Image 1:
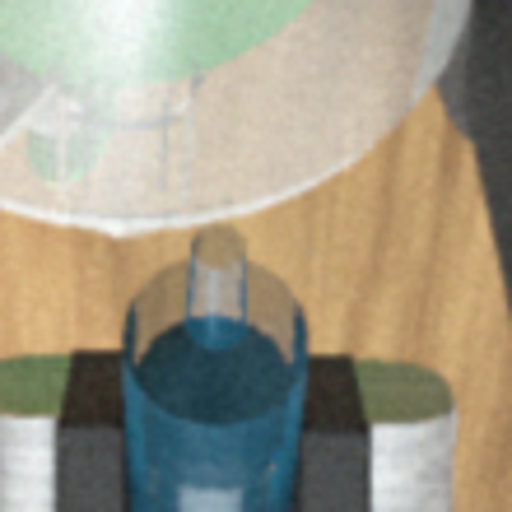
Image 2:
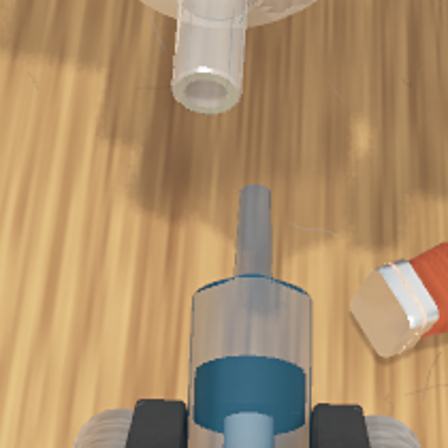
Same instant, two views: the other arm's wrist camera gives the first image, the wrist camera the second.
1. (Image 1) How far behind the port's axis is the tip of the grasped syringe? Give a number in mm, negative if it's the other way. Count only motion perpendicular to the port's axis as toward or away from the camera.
+2.7
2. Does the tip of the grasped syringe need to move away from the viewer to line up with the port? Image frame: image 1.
No
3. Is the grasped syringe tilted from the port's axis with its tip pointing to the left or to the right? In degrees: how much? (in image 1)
Left, 2°
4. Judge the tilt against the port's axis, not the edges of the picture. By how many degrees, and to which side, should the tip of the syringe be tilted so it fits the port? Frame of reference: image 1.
2° to the right
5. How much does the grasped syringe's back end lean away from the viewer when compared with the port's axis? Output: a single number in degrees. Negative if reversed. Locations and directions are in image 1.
+1
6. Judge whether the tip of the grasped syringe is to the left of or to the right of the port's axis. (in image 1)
Right
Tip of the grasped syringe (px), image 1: [218, 245]
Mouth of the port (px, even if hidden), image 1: [124, 181]
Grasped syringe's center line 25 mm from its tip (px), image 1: [214, 383]
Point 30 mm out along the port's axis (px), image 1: [121, 369]
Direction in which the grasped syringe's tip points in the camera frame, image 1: [-0.02, -0.60, -0.80]
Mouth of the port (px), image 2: [206, 93]
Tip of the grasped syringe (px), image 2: [255, 192]
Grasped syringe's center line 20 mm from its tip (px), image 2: [251, 331]
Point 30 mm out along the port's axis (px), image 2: [190, 296]
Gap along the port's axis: 13.1 mm
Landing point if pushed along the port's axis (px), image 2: [260, 108]
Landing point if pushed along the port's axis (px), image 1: [226, 155]
